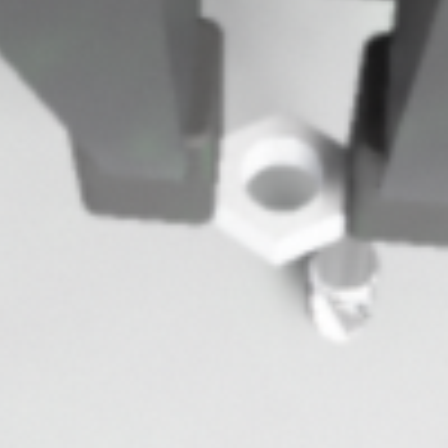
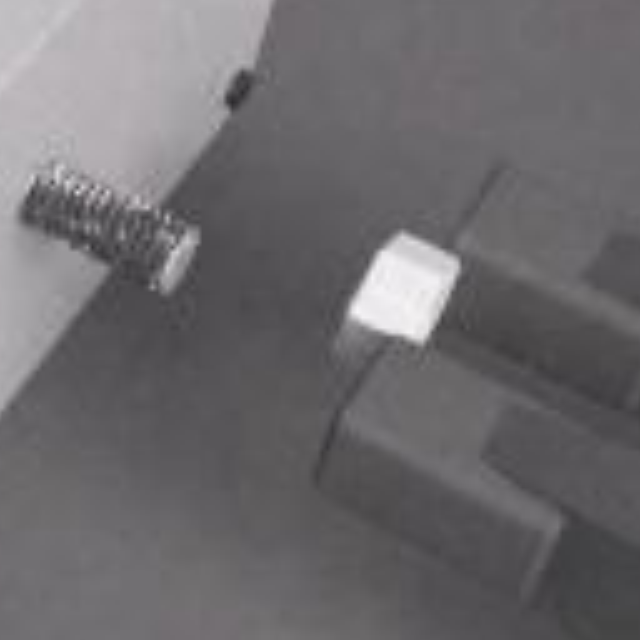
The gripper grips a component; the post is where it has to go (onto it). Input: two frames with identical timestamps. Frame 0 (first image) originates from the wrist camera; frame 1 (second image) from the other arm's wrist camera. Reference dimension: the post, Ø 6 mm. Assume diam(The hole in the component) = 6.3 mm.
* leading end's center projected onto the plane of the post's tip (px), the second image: (214, 219)
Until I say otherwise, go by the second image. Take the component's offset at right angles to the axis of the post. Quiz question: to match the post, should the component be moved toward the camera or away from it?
Toward it
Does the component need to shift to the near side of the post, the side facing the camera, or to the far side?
near
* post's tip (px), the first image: (345, 263)
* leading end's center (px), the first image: (281, 199)
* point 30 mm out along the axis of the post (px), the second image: (559, 452)
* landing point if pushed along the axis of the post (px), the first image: (278, 251)
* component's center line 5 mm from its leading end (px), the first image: (282, 175)
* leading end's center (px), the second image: (364, 293)
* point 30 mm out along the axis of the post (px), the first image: (369, 123)
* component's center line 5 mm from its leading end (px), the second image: (426, 323)
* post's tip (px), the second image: (181, 262)
